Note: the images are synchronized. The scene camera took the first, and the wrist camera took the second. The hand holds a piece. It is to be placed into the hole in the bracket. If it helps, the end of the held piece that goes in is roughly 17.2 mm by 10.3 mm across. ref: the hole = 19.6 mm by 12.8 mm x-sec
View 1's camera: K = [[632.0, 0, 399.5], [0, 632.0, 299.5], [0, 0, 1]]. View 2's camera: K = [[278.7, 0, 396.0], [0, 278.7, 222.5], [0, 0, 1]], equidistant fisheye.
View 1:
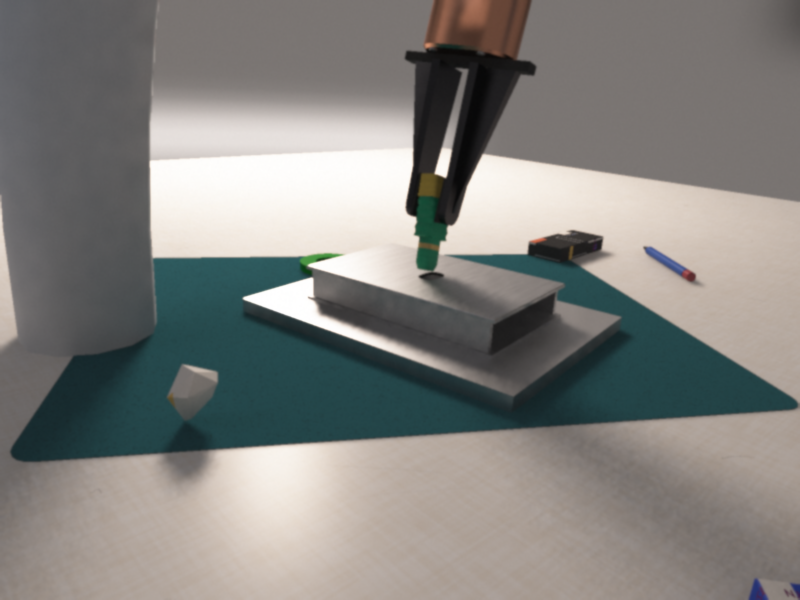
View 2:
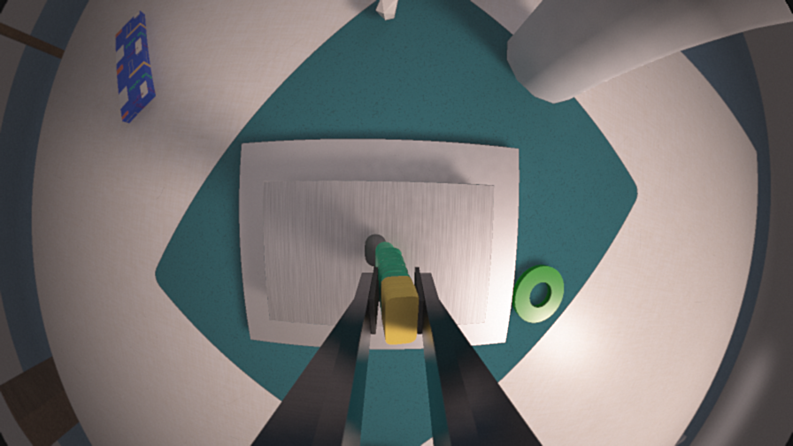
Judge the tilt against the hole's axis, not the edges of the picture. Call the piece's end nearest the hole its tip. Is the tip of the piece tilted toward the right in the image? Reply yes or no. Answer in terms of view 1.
no
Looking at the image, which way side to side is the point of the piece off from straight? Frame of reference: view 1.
Left
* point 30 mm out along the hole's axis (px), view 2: (374, 261)
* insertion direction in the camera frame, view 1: [-0.04, 0.94, 0.33]
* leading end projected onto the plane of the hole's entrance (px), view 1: (425, 274)
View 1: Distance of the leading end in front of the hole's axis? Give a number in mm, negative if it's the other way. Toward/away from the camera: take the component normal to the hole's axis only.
-2.8
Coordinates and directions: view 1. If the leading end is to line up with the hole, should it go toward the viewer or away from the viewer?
toward
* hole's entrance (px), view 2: (375, 250)
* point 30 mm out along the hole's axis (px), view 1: (434, 230)
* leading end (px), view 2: (383, 251)
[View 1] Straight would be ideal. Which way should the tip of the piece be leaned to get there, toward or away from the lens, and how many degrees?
Away from the lens, 19°
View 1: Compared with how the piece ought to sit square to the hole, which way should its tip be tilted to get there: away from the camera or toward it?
Away from the camera
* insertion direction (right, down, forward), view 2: [-0.05, -0.07, 1.00]
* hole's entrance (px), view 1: (431, 275)
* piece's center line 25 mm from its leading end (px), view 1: (431, 231)
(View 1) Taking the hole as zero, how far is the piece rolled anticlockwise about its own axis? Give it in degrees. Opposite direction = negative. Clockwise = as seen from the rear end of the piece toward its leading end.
+1
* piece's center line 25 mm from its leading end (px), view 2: (389, 275)
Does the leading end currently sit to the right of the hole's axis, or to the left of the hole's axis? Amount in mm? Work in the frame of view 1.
left, 3.9 mm
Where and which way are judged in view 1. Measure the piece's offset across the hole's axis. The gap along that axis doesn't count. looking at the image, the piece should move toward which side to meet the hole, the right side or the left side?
the right side
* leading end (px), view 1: (425, 270)
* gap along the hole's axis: 2.8 mm
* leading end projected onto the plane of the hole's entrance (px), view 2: (383, 250)
